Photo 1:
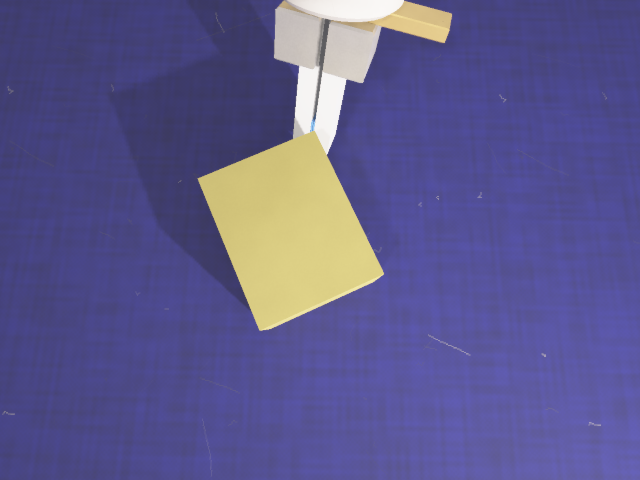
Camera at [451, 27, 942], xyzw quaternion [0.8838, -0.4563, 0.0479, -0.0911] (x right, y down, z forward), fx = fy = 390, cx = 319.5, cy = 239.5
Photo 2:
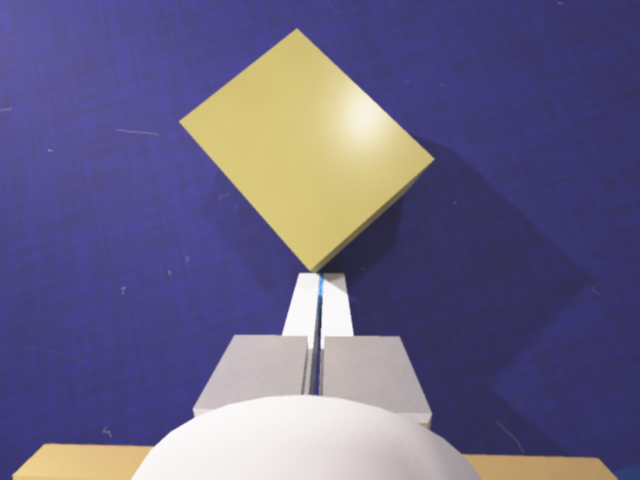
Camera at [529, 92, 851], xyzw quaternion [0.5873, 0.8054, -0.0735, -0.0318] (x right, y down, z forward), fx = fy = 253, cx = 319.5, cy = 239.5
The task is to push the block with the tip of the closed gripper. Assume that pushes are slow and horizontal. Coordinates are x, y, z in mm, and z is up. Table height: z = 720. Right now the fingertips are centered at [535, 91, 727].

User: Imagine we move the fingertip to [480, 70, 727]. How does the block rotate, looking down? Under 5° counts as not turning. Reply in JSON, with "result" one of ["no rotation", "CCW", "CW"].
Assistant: {"result": "no rotation"}

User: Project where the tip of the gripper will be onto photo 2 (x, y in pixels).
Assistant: [317, 176]

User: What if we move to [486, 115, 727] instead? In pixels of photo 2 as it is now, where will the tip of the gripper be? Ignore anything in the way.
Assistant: [397, 211]
